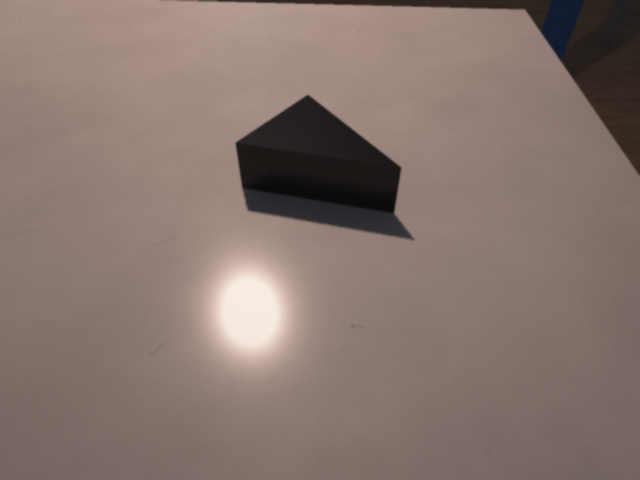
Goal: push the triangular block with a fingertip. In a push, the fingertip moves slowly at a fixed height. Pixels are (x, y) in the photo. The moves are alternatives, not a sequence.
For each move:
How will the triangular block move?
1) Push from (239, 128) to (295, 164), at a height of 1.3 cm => It slides, and turns counterclockwise by about 30° (seen from above).
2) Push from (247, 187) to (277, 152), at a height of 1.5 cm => It slides, and turns clockwise by about 25° (seen from above).
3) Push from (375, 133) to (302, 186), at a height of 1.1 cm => It slides, and turns clockwise by about 45° (seen from above).
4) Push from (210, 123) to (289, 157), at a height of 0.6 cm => It slides along with almost no turn.
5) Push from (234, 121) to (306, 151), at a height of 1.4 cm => It slides along with almost no turn.
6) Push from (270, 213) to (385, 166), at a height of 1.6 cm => It slides, and turns counterclockwise by about 30° (seen from above).
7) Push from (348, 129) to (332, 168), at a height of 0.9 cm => It slides, and turns clockwise by about 25° (seen from above).
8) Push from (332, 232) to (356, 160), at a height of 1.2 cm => It slides, and turns counterclockwise by about 40° (seen from above).
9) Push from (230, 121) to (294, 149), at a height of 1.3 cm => It slides along with almost no turn.
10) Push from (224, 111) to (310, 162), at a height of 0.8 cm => It slides along with almost no turn.
